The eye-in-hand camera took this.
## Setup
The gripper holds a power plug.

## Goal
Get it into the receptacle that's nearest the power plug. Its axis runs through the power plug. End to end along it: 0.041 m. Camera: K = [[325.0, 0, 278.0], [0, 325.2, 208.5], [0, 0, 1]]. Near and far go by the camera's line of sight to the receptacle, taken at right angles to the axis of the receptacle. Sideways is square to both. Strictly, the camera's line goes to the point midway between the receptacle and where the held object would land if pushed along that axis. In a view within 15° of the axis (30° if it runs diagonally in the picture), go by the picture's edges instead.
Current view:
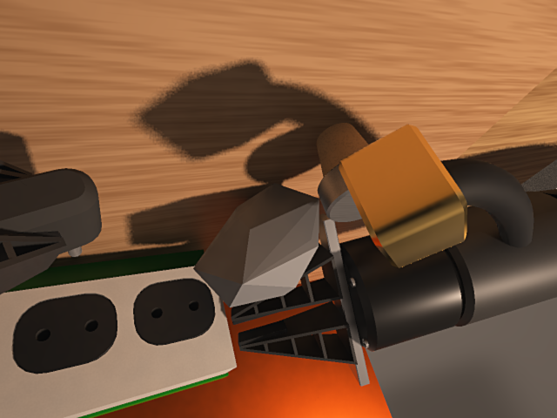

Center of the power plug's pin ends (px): [45, 263]
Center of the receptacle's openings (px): [68, 330]
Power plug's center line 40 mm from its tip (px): [14, 200]
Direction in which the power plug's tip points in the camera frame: [-0.36, 0.53, 0.77]
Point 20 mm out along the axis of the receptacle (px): [60, 318]
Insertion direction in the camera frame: [-0.35, 0.53, 0.77]
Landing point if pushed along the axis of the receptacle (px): [68, 308]
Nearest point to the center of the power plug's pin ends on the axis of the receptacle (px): [43, 291]
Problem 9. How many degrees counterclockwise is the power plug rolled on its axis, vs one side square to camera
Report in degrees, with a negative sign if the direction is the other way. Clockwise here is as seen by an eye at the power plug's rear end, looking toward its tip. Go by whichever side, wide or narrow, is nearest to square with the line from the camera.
-1
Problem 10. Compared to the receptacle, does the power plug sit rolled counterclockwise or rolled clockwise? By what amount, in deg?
Counterclockwise, 20 degrees
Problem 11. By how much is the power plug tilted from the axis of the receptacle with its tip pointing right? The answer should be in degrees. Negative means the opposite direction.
0
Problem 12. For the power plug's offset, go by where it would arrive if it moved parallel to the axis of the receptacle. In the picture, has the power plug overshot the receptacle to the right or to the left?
It has overshot to the right.
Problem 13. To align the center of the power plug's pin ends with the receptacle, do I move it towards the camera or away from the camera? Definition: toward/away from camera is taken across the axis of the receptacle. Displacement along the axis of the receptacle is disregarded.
Towards
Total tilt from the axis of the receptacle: 1 degree
